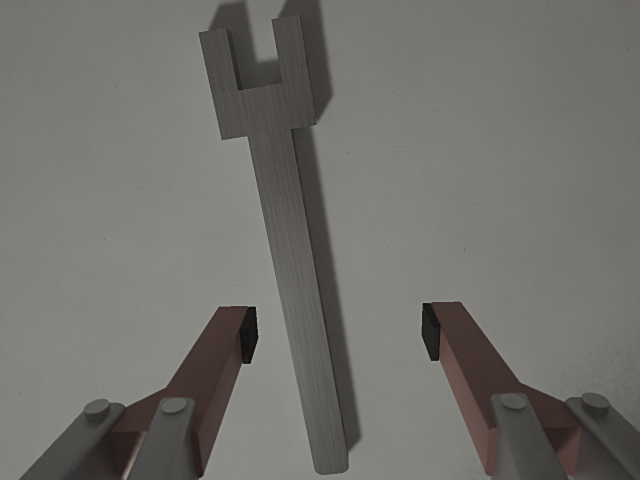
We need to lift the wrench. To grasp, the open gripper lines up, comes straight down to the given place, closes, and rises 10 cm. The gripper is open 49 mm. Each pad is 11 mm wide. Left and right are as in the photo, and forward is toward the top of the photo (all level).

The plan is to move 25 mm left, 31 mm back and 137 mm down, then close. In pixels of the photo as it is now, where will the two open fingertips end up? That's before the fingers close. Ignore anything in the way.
(254, 262) and (335, 260)

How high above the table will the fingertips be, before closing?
8 mm

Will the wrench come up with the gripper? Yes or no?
Yes
